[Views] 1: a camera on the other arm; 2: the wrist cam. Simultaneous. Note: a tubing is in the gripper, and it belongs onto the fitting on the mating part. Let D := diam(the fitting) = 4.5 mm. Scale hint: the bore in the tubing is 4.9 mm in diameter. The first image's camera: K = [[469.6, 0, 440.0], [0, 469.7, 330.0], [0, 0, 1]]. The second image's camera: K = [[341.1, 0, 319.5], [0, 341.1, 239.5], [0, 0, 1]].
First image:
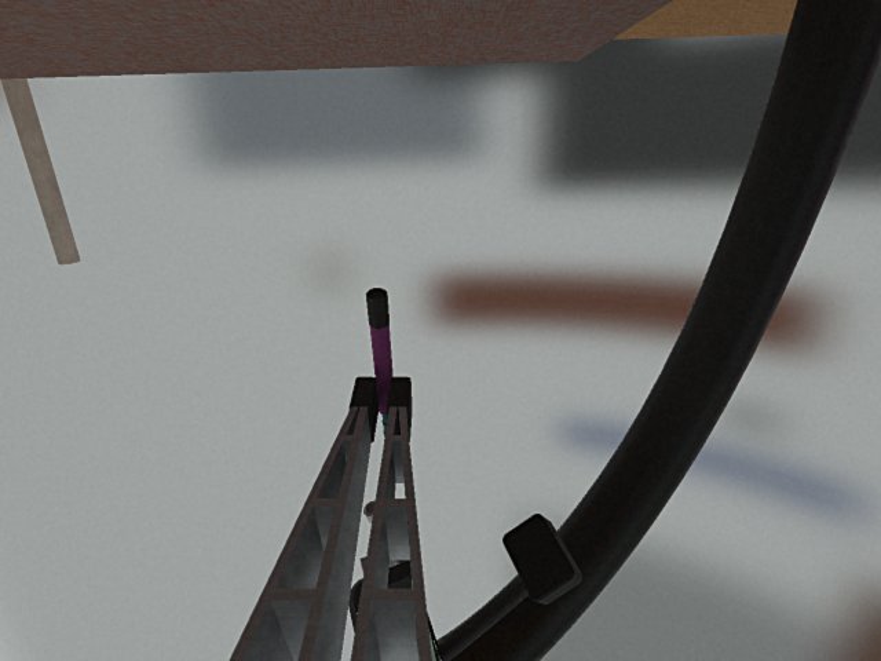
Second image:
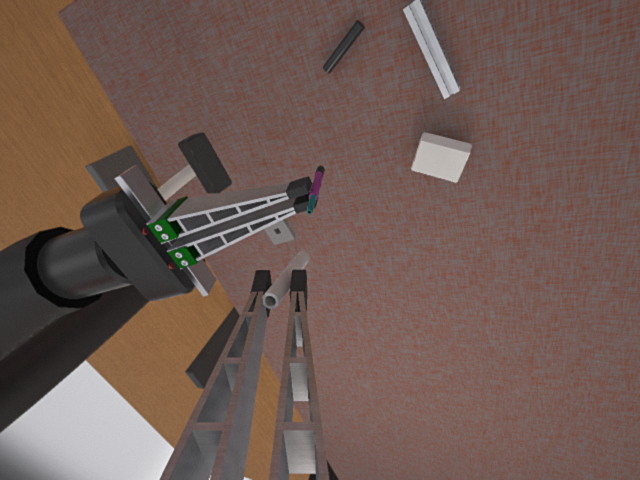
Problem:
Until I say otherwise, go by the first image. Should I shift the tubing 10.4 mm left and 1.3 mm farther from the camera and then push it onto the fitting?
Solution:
No. That move goes the wrong way. Swing the tubing's rear end 16° left and 4° farther from the camera, pivoting on its leading end. Move the tubing 10.4 mm right and 1.3 mm farther from the camera. Then slide it straight on.
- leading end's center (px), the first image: (371, 508)
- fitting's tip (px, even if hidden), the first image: (390, 448)
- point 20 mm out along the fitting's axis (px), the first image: (393, 481)
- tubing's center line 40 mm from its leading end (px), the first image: (402, 558)
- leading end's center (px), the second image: (303, 257)
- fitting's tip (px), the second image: (309, 212)
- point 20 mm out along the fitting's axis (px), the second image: (304, 228)
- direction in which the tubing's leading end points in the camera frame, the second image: [0.22, -0.31, 0.93]
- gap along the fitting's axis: 33.3 mm
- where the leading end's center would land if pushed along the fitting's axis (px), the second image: (310, 226)
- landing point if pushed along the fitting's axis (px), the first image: (363, 455)
